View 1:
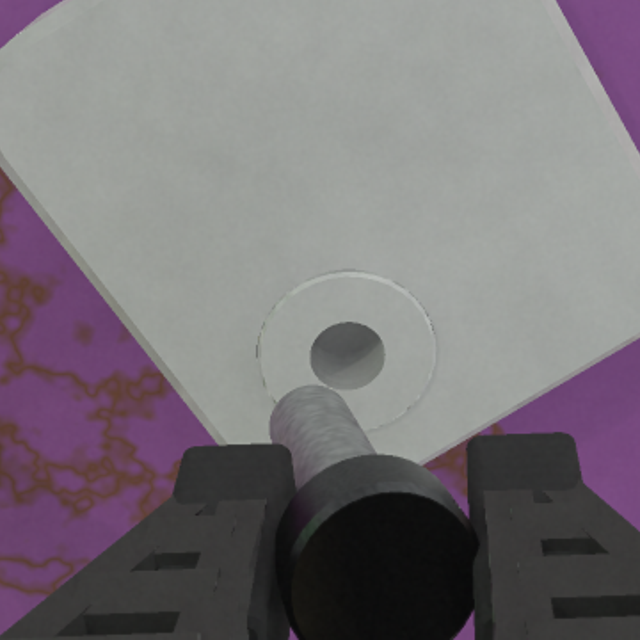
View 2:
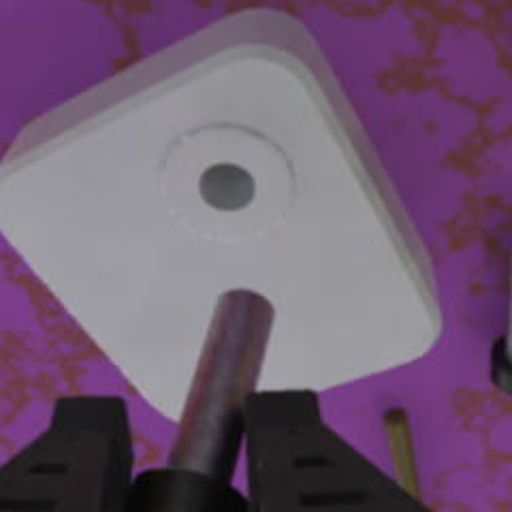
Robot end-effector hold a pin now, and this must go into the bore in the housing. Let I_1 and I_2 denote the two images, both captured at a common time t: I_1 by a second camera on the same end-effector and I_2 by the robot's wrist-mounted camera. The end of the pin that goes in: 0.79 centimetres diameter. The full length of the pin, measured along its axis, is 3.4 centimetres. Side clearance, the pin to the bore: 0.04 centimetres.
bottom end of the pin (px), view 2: (247, 303)
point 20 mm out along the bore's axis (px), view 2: (212, 271)
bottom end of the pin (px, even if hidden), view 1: (309, 422)
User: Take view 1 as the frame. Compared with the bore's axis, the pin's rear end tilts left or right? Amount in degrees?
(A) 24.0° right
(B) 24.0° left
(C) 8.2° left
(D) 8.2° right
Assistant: D
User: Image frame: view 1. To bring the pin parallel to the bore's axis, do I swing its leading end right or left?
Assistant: right
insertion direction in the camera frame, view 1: [-0.12, -0.32, 0.94]
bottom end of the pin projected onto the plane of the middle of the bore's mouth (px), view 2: (257, 211)
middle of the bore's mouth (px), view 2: (227, 187)
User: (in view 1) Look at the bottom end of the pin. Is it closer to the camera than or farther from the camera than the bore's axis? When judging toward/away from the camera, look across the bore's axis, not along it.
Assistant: closer
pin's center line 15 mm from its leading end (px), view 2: (220, 399)
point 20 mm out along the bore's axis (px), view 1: (359, 447)
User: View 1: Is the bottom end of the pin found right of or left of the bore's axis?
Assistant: left
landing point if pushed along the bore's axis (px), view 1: (304, 327)
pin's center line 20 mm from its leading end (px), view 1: (347, 502)
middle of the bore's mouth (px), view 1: (347, 356)
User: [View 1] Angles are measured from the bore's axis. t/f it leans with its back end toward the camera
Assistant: true
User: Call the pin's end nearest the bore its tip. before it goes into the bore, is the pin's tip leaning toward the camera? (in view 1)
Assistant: no
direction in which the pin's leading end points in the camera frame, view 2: [0.24, -0.72, 0.65]
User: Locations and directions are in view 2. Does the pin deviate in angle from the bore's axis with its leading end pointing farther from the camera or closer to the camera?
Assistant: closer
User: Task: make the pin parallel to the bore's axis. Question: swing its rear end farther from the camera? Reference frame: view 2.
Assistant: no
